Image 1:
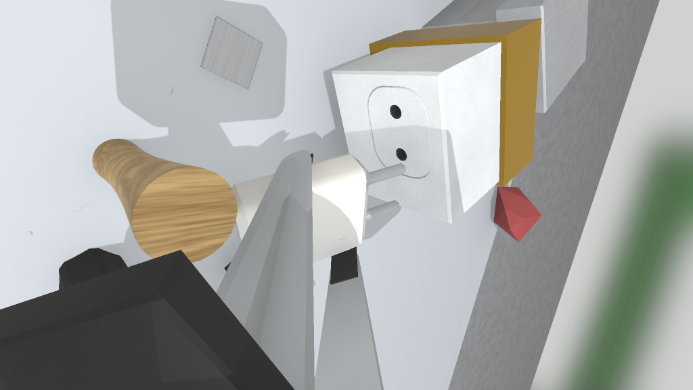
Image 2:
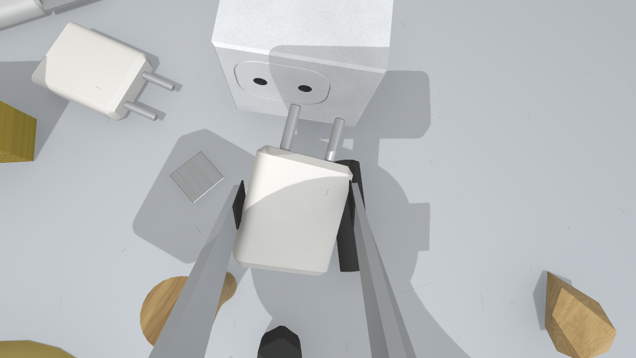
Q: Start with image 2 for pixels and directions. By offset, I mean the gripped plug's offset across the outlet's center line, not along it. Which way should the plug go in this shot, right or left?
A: It should go left.
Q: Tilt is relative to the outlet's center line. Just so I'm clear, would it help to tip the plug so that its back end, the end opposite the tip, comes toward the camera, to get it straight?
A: Yes
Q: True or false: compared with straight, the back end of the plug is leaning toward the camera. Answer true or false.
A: false
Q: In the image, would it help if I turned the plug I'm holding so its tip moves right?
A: No
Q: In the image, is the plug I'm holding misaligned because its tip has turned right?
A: Yes
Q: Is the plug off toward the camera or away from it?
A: toward
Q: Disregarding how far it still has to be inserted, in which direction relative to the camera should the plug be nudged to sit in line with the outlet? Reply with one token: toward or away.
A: away
